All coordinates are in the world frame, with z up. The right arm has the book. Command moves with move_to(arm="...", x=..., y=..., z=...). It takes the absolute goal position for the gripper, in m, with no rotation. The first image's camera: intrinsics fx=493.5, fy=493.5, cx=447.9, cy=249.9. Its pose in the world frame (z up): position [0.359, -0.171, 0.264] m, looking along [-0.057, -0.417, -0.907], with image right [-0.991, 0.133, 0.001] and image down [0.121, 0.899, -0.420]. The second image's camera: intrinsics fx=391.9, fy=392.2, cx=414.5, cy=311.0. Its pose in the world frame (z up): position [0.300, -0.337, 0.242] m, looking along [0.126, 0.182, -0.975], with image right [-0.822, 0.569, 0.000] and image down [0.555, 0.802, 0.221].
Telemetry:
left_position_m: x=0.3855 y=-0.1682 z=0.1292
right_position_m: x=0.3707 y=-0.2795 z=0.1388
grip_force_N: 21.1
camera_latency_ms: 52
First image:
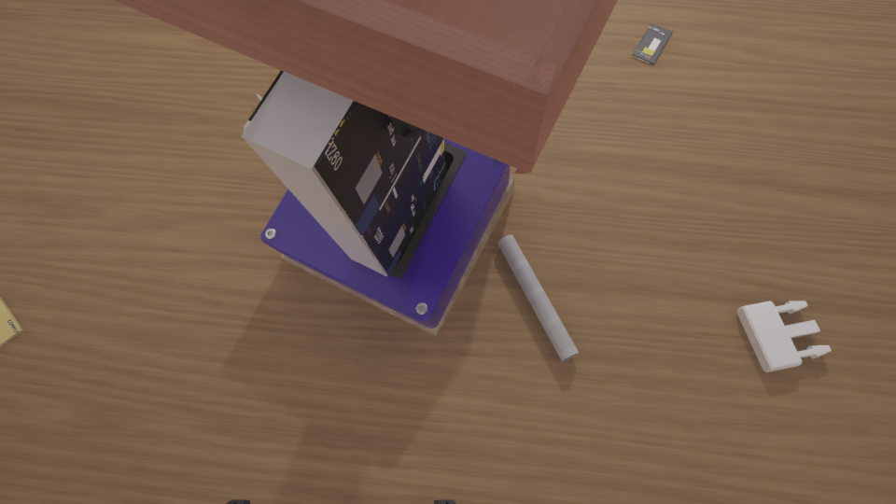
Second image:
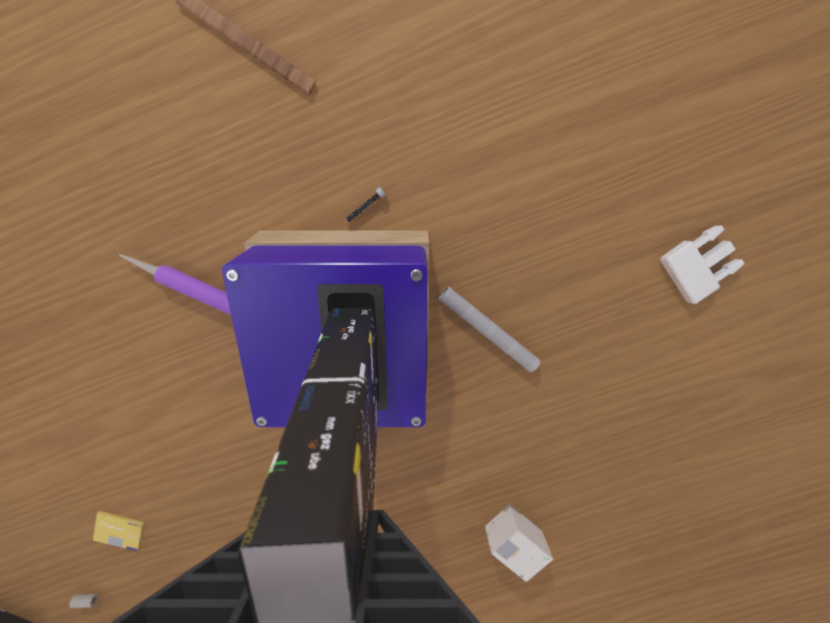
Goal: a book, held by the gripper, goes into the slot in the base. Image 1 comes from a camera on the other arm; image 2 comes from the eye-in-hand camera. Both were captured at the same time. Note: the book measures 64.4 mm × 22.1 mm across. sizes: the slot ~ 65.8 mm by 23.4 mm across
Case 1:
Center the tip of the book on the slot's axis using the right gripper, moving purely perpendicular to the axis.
move_to(arm="right", x=0.3668, y=-0.2851, z=0.1401)
